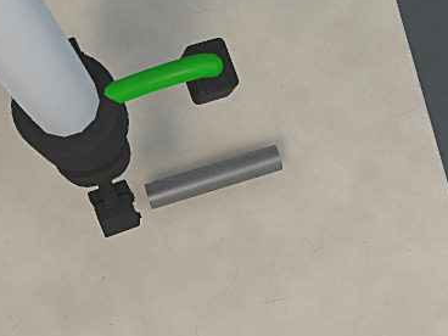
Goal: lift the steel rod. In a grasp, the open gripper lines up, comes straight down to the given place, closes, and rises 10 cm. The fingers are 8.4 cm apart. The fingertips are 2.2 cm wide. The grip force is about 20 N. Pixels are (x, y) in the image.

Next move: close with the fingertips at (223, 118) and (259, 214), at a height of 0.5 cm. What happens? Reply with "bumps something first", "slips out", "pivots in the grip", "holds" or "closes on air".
holds
